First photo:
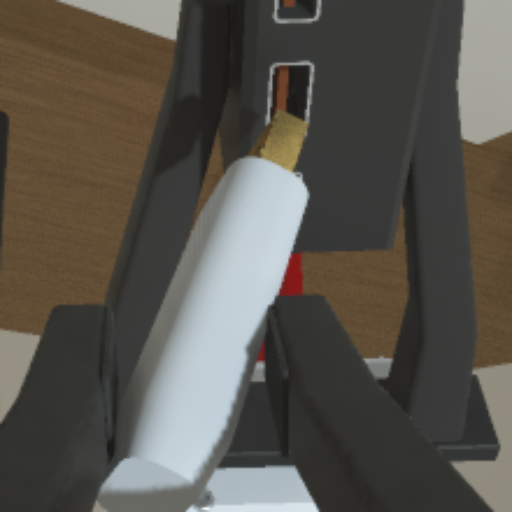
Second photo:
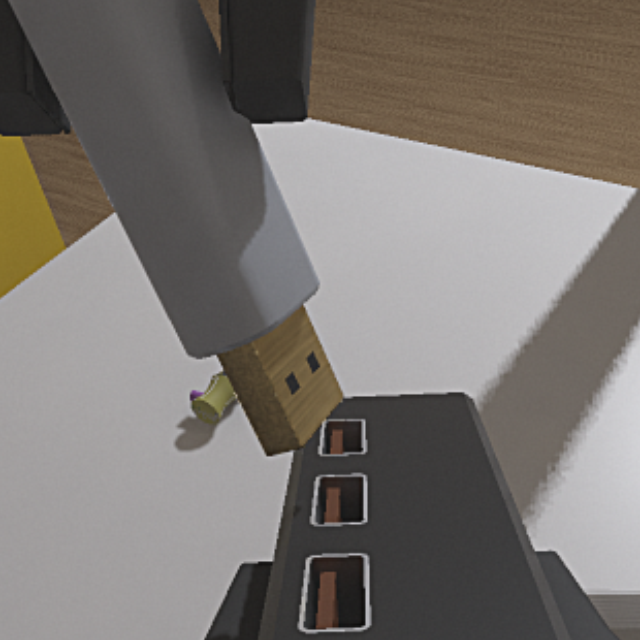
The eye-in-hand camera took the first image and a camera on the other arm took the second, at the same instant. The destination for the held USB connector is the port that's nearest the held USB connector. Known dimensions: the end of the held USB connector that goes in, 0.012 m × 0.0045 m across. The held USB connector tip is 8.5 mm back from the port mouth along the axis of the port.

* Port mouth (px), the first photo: (289, 101)
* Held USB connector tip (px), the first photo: (274, 144)
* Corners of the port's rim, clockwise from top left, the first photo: (273, 65), (311, 64), (303, 136), (268, 137)
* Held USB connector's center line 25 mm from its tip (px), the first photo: (224, 282)
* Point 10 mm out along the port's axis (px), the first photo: (299, 149)
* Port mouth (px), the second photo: (340, 498)
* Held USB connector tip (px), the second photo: (307, 426)
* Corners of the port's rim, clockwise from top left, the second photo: (319, 477), (363, 475), (363, 522), (314, 524)
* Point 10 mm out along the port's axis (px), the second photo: (335, 410)
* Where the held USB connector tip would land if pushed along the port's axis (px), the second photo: (312, 501)
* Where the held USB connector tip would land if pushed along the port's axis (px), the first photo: (267, 104)
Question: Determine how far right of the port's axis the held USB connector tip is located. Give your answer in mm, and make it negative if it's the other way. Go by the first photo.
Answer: -3.0
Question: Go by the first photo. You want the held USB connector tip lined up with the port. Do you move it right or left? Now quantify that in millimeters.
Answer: 3.0 mm right
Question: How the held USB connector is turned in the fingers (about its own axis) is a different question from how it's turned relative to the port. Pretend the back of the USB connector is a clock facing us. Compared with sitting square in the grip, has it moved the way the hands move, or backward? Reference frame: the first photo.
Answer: It has moved the way the hands move, 23°.
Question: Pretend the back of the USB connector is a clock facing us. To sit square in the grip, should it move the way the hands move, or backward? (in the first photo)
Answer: It should move backward, 23°.
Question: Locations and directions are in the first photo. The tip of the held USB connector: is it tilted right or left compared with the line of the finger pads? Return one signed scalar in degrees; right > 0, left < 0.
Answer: +20
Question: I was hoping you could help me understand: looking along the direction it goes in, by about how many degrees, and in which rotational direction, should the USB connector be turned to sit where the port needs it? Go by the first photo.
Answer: 22° counterclockwise
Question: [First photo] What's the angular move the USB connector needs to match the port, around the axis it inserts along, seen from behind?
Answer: 22 degrees counterclockwise
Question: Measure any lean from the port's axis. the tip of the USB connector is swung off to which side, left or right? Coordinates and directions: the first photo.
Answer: right
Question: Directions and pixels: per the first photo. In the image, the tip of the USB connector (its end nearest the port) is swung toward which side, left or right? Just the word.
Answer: right
